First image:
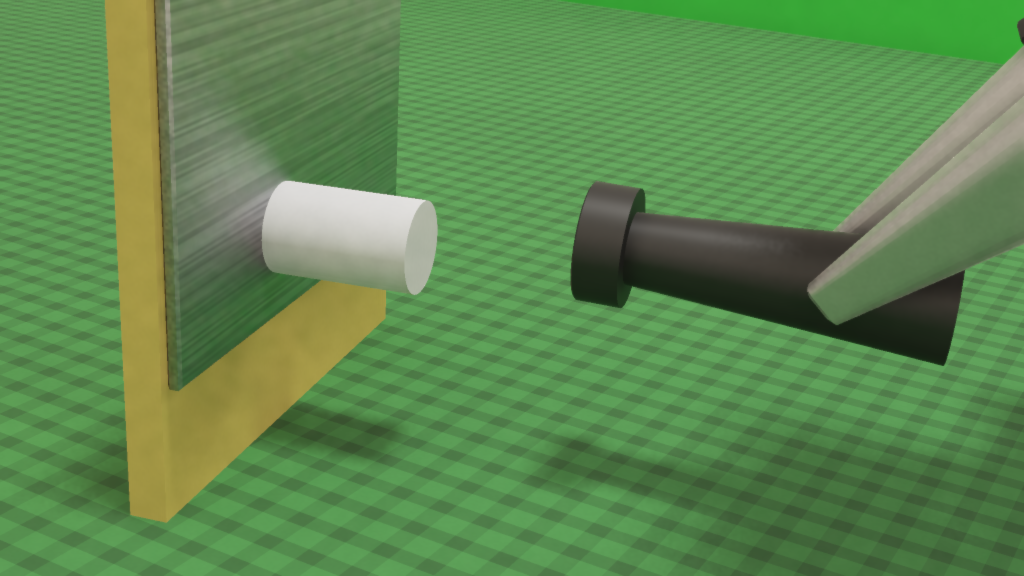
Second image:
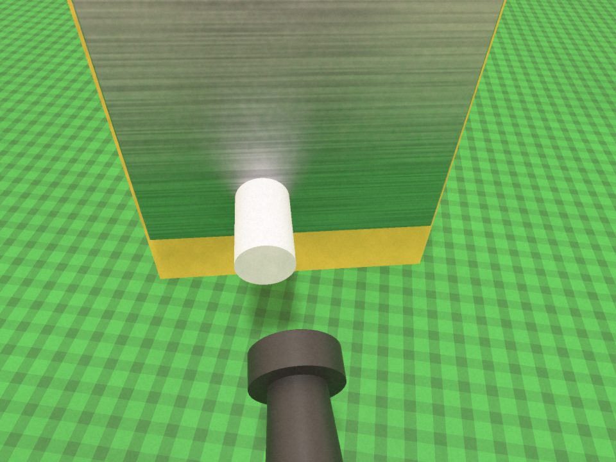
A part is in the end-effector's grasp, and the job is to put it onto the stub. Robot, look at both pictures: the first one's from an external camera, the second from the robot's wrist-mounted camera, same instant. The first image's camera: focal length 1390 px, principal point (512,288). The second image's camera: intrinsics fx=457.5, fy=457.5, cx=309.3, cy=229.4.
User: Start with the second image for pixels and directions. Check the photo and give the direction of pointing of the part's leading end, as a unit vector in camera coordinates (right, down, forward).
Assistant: [-0.10, -0.75, 0.66]
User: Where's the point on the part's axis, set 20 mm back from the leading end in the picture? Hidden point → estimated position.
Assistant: (302,445)
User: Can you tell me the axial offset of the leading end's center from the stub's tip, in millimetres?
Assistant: 28.6 mm
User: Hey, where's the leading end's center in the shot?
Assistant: (294,352)
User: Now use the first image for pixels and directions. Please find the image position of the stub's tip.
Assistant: (421,247)
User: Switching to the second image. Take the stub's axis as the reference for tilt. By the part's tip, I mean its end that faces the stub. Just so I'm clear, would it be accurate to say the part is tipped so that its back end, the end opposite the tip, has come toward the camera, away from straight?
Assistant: No
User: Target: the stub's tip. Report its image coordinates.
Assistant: (265,266)
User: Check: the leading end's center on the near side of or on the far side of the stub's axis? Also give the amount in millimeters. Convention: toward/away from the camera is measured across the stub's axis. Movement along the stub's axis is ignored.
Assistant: near side, 3.7 mm
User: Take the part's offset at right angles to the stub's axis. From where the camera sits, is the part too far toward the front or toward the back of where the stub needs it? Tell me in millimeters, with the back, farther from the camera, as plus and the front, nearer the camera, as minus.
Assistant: -3.7 mm
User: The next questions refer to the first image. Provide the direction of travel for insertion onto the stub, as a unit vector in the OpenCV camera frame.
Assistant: [-0.96, -0.15, 0.25]
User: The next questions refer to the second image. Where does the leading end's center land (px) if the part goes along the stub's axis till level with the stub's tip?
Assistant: (286,255)
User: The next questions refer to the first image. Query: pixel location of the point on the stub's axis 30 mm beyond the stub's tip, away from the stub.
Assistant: (584,272)
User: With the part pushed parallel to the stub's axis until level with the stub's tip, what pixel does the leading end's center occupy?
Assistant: (432,218)
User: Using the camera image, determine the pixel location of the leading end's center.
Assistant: (586,240)
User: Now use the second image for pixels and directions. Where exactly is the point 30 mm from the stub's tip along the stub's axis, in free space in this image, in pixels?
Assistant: (269,367)
